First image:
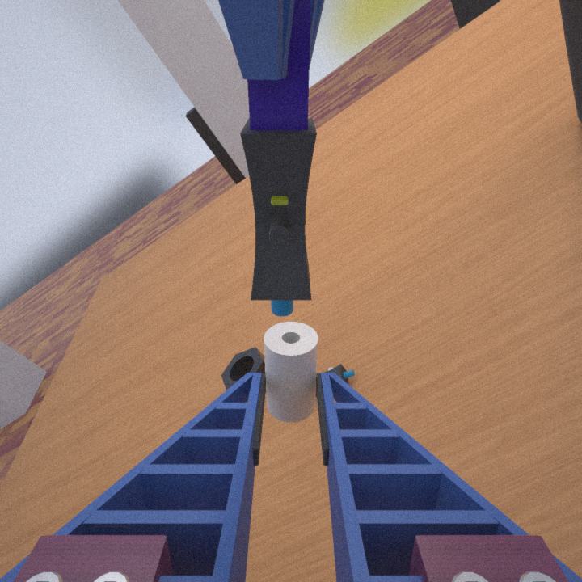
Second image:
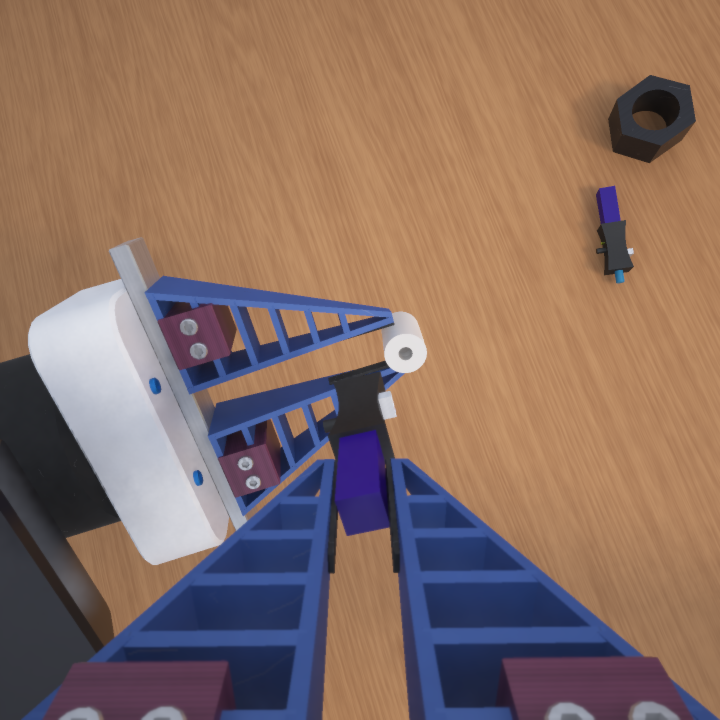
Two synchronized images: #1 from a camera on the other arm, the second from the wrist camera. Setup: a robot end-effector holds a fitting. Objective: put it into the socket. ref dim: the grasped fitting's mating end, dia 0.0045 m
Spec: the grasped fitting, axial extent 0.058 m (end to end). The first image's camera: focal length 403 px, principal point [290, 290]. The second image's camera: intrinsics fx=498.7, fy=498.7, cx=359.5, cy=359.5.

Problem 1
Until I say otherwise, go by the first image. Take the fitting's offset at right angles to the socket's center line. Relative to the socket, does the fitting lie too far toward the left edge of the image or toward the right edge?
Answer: It lies too far toward the left edge.

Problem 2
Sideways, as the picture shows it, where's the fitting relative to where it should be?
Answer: Too far left

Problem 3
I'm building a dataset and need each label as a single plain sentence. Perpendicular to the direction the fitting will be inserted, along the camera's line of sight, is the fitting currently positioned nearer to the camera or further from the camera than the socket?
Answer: It is positioned nearer to the camera.
